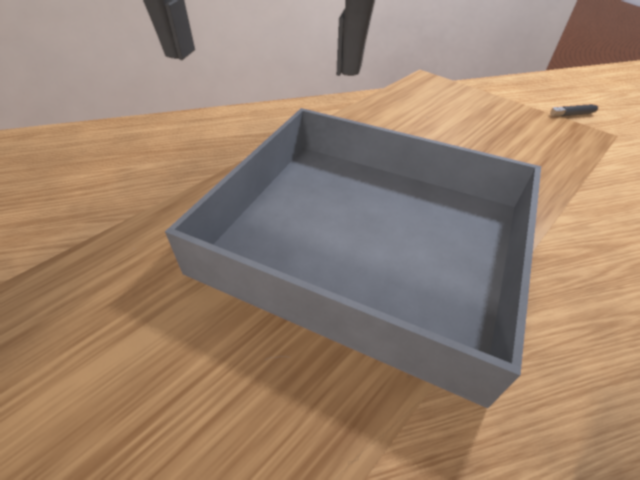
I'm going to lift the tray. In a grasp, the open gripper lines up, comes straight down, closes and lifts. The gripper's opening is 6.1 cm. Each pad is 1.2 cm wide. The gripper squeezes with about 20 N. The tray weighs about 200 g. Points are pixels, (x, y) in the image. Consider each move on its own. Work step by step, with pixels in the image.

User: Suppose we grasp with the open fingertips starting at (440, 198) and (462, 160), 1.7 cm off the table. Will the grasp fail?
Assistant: Way in: clear.
The fingers overlap it by 2.5 cm from their tips.
Width at the pads: 0.4 cm
Once gripped, the pads press on it head-on.
Weight: about 200 g
Center of mass: (368, 226), 9.7 cm horizontally from the middle of where it's gripped
The pads can hold that.
Answer: No.

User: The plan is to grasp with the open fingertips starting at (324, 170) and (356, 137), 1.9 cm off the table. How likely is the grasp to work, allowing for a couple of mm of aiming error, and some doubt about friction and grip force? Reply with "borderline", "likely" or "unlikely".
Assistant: Way in: clear.
The fingers overlap it by 2.3 cm from their tips.
Width at the pads: 0.5 cm
Once gripped, the pads press on it head-on.
Weight: about 200 g
Center of mass: (368, 226), 10.1 cm horizontally from the middle of where it's gripped
The pads can hold that.
Answer: likely
